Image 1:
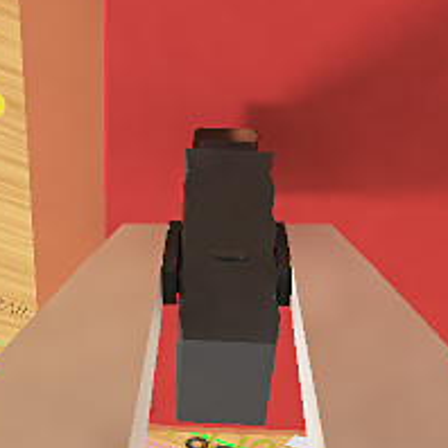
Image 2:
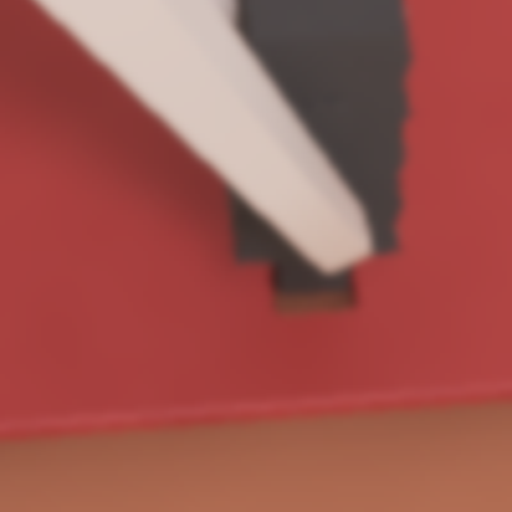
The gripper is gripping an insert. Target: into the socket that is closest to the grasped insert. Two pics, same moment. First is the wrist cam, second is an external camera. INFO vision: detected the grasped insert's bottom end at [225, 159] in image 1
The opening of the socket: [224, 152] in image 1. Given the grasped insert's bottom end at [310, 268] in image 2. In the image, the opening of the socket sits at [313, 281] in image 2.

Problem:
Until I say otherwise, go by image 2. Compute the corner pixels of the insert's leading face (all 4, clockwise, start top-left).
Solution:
[273, 245], [341, 241], [348, 291], [279, 295]
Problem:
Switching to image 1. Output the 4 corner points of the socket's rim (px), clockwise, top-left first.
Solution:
[195, 128], [257, 131], [252, 175], [192, 173]
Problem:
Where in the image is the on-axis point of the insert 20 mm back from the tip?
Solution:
[225, 258]
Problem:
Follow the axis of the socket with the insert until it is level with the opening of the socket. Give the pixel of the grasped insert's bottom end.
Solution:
[225, 151]
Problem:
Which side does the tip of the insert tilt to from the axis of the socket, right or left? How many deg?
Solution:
1° right
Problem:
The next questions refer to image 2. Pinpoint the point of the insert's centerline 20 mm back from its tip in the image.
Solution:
[317, 140]
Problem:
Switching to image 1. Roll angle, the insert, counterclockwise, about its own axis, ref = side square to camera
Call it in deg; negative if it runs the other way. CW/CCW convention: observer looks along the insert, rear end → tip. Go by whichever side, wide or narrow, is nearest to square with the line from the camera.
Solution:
-4
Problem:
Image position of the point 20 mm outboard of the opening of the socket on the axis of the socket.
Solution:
[226, 249]
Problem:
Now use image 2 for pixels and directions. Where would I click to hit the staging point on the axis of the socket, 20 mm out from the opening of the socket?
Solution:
[318, 152]
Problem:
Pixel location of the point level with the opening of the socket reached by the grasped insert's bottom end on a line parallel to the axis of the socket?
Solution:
[310, 280]
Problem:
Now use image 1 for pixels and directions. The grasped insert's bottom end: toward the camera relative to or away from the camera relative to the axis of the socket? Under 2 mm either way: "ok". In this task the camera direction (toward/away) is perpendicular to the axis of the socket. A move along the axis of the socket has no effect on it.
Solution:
ok
